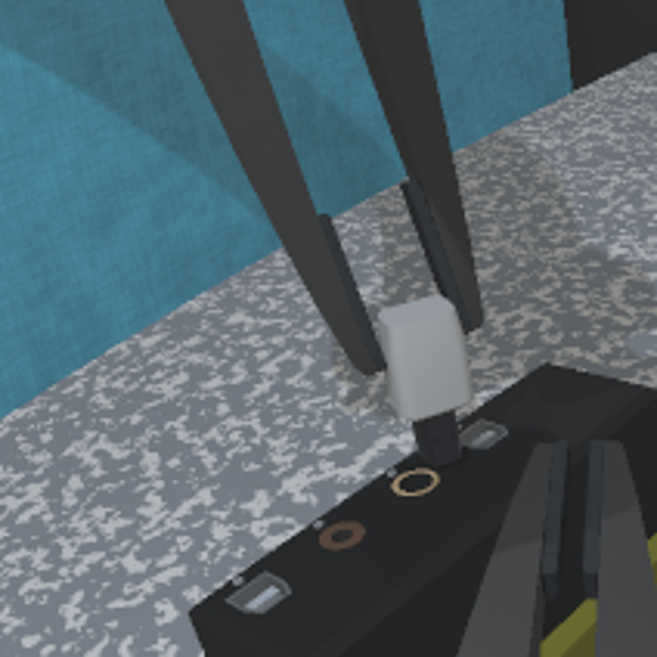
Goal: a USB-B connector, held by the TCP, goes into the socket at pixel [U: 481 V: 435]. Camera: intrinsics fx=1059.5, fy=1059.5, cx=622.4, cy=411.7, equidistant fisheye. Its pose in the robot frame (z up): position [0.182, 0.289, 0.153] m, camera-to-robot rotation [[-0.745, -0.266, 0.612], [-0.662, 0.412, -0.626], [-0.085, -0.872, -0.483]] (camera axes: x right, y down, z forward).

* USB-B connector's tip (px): [442, 455]
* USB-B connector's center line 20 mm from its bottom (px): [425, 365]
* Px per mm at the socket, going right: 4.9
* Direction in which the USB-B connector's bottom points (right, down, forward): [0.08, 0.87, 0.48]
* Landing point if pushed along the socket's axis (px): [444, 461]
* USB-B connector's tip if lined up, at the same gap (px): [480, 429]
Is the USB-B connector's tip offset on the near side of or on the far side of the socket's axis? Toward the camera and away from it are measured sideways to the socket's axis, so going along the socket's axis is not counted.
Near side
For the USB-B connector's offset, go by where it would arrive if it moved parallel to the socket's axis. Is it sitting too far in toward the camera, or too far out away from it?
Too far in toward the camera
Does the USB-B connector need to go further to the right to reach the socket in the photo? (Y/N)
Y
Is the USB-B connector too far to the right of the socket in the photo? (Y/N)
N
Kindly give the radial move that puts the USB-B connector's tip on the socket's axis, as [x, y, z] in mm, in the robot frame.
[1.4, -11.5, 0.0]
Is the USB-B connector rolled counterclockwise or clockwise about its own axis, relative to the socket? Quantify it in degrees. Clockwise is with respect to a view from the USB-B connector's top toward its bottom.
Unclear from this view: somewhere between 38.0 degrees clockwise and 2.0 degrees clockwise. I'd look again from closer, or from another side.
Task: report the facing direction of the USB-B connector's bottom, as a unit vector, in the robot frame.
[0.00, 0.00, -1.00]
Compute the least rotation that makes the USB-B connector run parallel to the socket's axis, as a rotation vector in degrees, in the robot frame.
[0, 0, 0]
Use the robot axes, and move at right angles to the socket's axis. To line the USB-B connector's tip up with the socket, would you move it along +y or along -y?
-y
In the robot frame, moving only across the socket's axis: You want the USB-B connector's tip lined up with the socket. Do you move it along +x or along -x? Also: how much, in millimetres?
1.4 mm +x
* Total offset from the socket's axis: 11.5 mm
